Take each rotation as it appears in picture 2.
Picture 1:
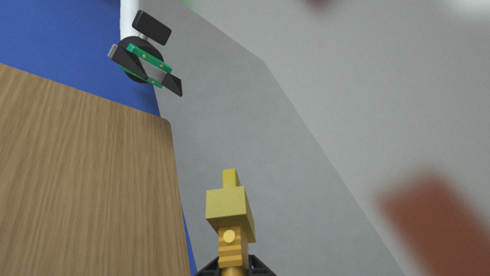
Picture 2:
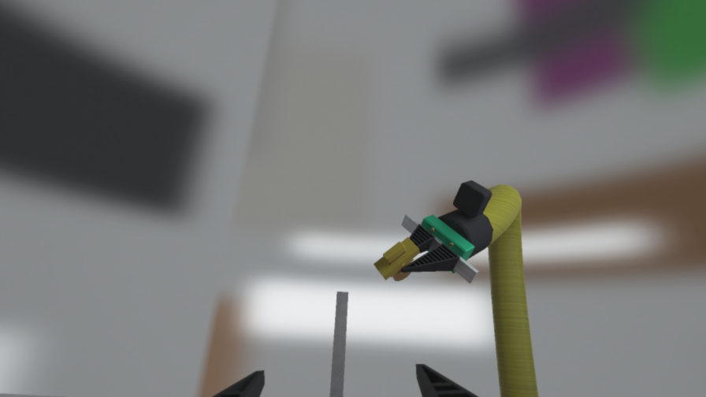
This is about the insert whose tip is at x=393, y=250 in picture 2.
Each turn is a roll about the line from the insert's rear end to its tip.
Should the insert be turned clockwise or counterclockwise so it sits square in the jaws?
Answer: counterclockwise
